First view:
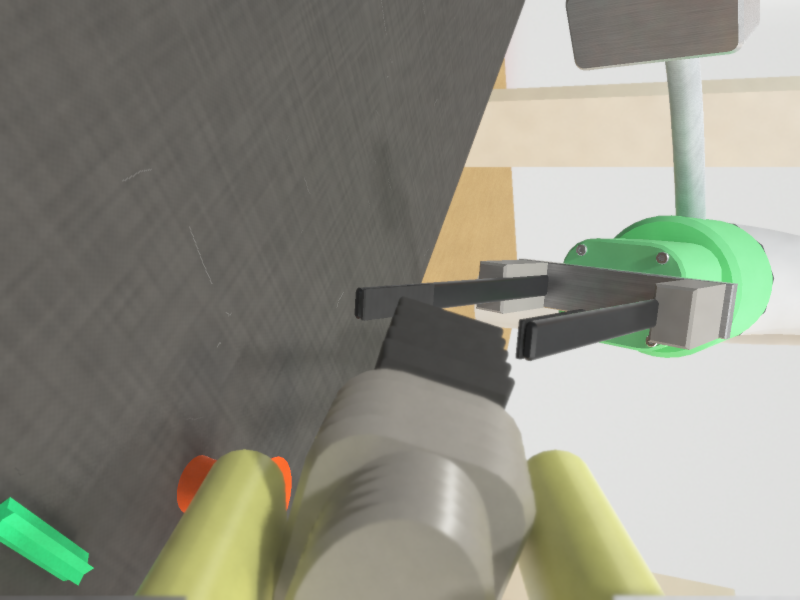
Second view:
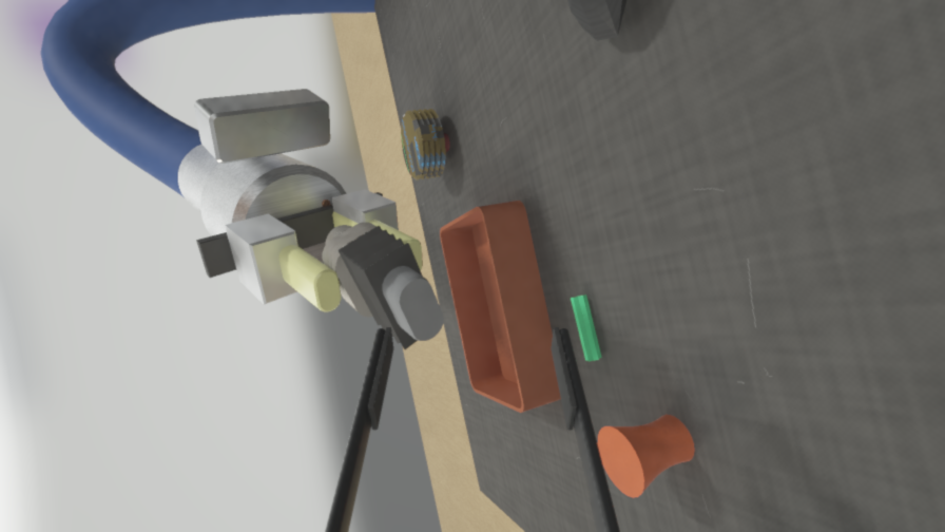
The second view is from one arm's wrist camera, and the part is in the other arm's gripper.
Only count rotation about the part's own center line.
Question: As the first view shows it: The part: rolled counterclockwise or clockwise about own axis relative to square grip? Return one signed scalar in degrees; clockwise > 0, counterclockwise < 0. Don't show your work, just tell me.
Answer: 16.8

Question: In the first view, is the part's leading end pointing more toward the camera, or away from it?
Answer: away

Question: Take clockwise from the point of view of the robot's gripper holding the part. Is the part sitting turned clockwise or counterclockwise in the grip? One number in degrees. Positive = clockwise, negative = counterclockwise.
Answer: 16.8

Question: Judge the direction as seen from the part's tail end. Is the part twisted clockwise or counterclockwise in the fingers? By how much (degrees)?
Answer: clockwise, 16.8°
